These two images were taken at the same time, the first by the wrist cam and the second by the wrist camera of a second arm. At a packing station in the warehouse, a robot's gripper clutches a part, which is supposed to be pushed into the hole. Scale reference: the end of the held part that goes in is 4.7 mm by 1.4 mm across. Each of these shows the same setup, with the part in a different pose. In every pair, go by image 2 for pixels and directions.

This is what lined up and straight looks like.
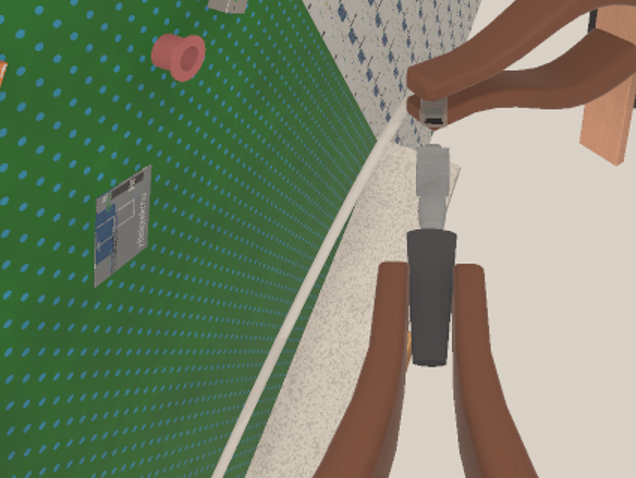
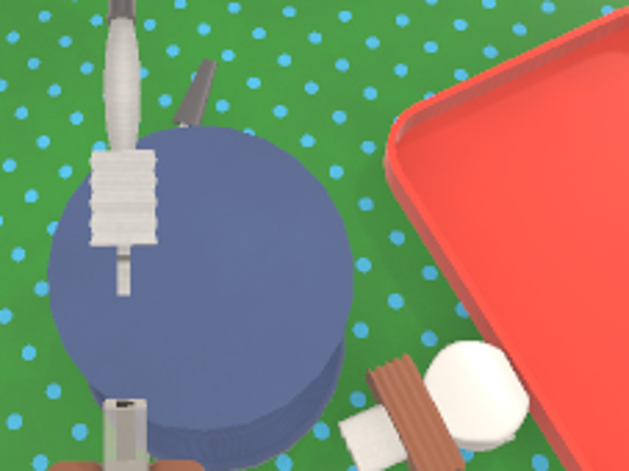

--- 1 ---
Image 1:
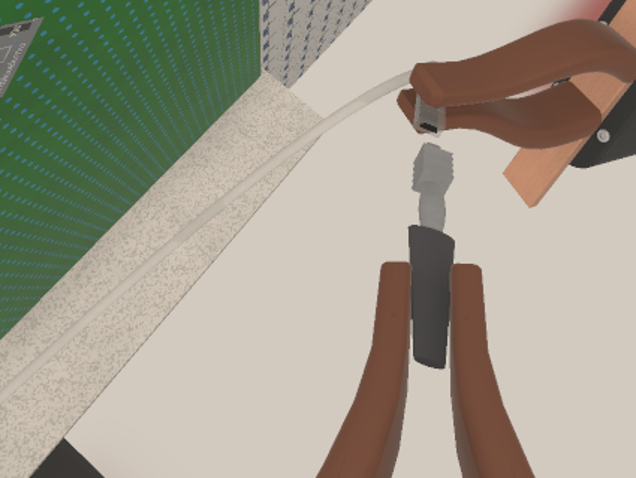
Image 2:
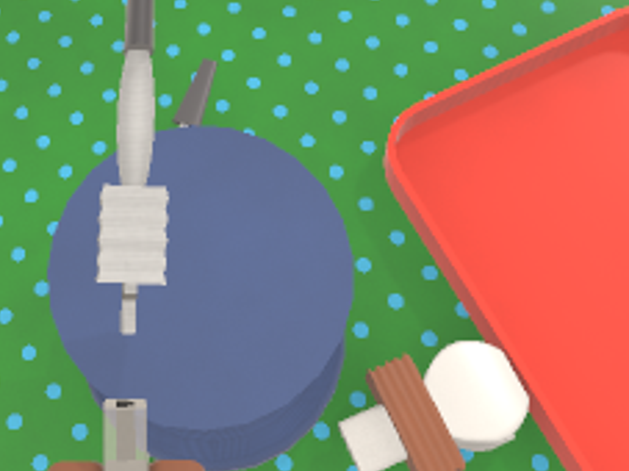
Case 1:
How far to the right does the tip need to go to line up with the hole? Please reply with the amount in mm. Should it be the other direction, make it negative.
-0.3

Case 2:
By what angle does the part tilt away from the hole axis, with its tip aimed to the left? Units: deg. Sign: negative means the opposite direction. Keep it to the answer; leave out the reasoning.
3

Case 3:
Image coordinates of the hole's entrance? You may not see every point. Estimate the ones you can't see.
(125, 403)

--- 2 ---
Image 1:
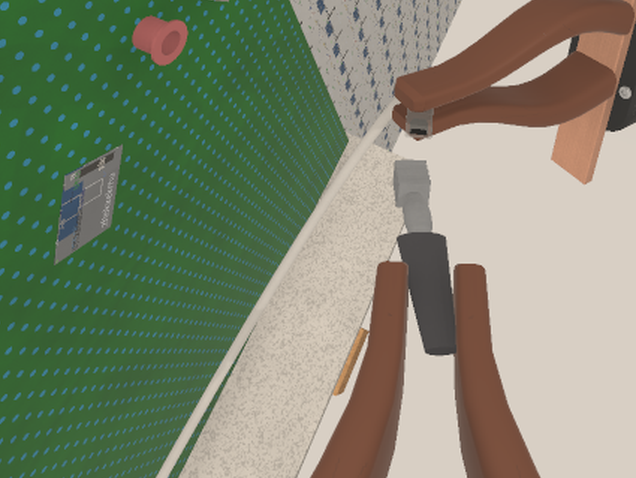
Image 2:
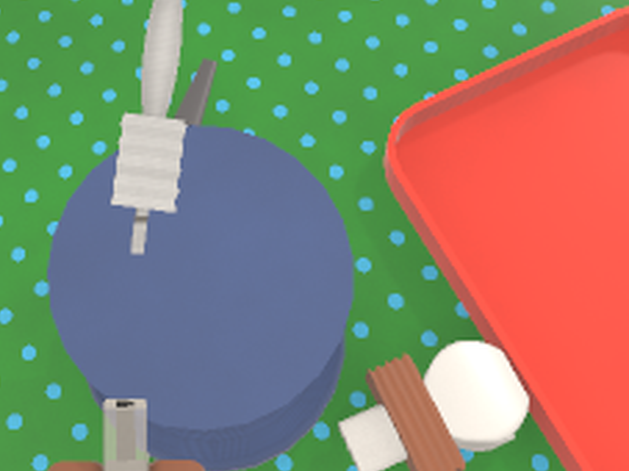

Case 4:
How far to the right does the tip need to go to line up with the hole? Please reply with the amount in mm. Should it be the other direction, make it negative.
-1.5

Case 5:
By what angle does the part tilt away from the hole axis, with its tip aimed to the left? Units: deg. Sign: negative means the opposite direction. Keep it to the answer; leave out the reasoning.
8

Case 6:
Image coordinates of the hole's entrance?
(125, 403)

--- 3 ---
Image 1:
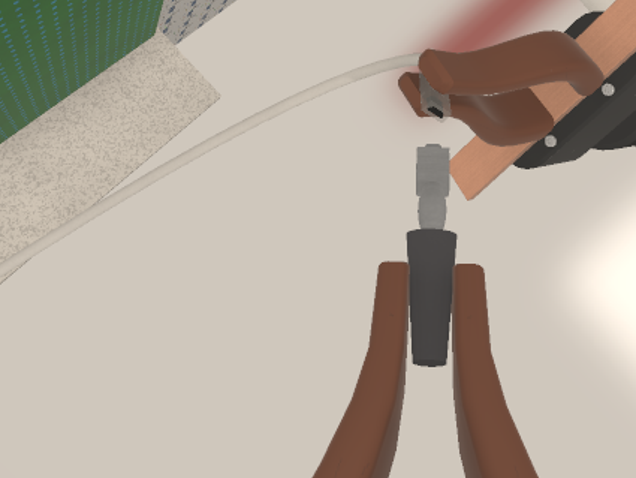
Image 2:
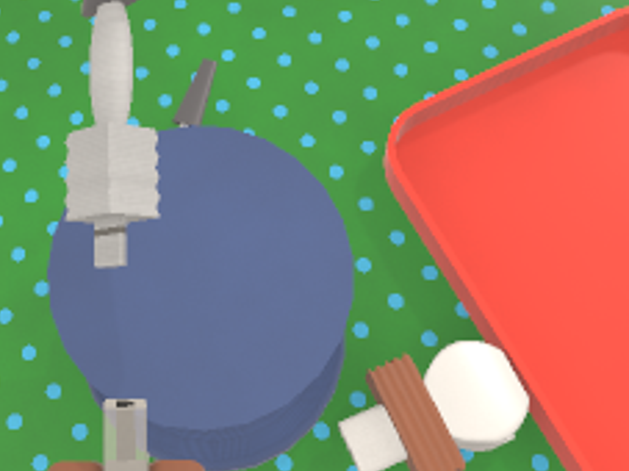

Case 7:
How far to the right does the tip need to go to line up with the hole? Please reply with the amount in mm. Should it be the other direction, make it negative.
1.3

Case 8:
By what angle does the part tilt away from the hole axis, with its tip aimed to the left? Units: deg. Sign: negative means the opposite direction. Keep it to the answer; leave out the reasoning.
0

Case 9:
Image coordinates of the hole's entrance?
(125, 403)
